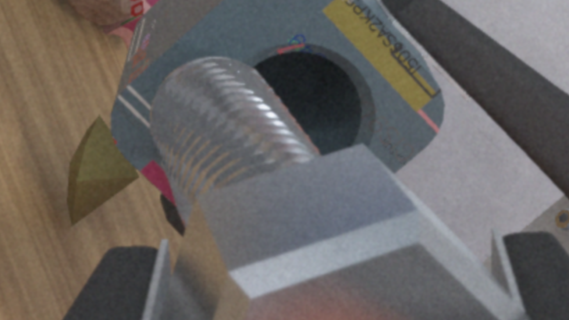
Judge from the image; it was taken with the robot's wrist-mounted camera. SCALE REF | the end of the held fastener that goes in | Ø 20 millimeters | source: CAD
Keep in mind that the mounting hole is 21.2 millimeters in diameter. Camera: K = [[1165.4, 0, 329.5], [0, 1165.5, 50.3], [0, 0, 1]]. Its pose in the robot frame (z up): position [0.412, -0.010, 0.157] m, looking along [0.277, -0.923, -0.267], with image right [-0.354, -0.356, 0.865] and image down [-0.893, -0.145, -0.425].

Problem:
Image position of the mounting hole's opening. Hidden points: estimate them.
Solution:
(296, 119)
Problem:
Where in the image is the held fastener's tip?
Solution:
(211, 114)
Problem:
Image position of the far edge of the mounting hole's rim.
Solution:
(300, 181)
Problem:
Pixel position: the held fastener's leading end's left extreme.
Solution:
(152, 123)
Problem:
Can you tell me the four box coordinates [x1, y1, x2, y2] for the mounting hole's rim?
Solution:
[229, 55, 362, 181]
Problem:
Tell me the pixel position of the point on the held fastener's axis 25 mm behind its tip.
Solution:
(244, 175)
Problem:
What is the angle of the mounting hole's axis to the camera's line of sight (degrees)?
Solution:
20
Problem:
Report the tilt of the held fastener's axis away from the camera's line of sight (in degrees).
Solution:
22
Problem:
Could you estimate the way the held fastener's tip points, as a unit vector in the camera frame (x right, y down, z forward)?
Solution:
[-0.27, -0.28, 0.92]
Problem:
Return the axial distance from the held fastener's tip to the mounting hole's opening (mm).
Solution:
2.9
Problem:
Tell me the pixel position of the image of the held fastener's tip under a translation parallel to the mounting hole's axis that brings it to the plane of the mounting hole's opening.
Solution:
(211, 108)
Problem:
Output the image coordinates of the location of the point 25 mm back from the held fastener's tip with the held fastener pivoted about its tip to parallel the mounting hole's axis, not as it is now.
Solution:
(209, 178)
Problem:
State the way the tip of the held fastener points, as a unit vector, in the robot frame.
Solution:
[0.60, -0.71, -0.36]
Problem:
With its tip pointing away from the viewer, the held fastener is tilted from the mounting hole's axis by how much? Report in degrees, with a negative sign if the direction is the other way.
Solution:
-1
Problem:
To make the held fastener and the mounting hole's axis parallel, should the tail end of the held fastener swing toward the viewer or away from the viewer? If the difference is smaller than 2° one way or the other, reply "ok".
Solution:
ok
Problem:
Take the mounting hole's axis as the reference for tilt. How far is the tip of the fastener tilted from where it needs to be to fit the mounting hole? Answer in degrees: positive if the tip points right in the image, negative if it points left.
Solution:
-11°
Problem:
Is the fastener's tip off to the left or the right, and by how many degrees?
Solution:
The left, 11°
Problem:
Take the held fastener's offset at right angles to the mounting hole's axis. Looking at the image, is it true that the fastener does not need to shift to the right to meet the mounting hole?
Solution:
No
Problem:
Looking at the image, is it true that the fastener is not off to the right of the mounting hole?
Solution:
Yes
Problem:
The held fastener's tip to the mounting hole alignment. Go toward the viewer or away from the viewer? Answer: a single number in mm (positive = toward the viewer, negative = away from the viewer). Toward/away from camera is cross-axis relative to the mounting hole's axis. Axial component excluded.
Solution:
-2.9
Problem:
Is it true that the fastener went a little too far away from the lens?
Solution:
No
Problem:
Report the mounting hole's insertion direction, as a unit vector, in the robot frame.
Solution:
[0.55, -0.81, -0.21]
